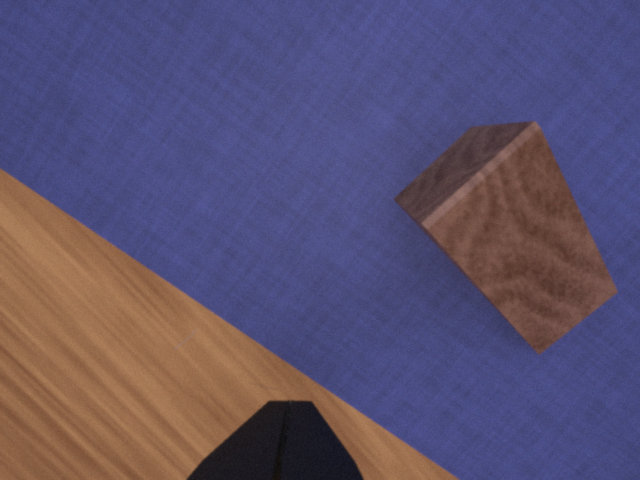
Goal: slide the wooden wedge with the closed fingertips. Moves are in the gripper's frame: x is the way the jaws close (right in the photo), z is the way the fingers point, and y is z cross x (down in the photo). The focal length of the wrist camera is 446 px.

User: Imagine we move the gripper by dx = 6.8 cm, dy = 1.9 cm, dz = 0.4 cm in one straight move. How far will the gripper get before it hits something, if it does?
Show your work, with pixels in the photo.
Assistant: Path of the gripper's tip: (290, 411) to (495, 457)
Height above the table: 1.2 cm to 0.8 cm
Nothing is in the way.
Answer: All the way
